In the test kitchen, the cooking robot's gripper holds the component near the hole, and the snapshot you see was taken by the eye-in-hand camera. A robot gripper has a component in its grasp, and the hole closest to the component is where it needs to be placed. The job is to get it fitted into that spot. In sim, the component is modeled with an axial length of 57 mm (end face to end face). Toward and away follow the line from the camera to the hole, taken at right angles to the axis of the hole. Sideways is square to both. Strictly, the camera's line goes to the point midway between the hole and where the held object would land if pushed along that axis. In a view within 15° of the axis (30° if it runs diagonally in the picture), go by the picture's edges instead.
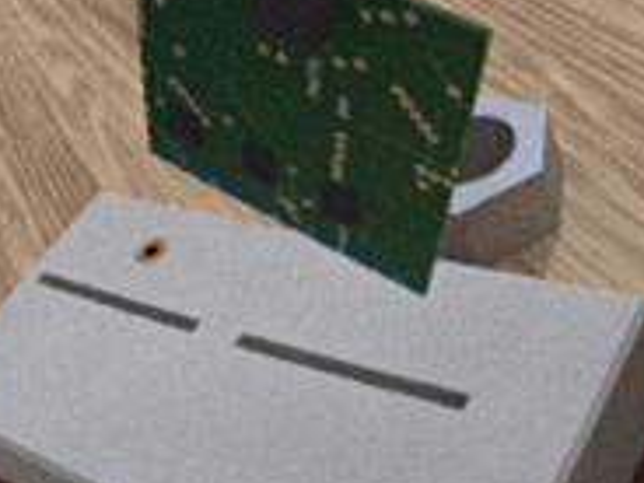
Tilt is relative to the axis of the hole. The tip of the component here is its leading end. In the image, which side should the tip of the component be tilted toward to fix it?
Right
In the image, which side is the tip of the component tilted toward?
Left
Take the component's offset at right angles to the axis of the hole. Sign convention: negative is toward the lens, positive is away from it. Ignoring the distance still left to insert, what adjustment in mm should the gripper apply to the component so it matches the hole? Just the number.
4.3
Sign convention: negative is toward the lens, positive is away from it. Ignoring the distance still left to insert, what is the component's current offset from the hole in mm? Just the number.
-4.3
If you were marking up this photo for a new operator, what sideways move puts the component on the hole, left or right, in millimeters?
Left, 3.3 mm
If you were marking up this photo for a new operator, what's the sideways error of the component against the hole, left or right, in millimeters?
Right, 3.3 mm
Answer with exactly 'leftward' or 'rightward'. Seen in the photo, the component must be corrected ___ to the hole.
leftward
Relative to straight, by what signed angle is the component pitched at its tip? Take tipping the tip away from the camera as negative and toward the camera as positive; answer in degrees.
-21°
